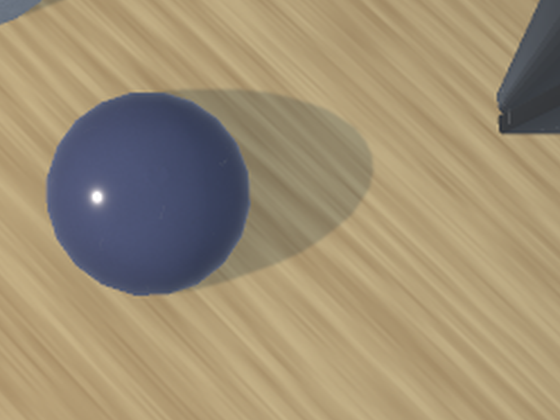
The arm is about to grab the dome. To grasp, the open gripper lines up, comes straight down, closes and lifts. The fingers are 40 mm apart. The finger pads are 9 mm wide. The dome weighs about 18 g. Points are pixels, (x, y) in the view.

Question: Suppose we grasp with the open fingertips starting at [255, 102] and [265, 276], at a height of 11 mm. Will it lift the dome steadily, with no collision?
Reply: No.
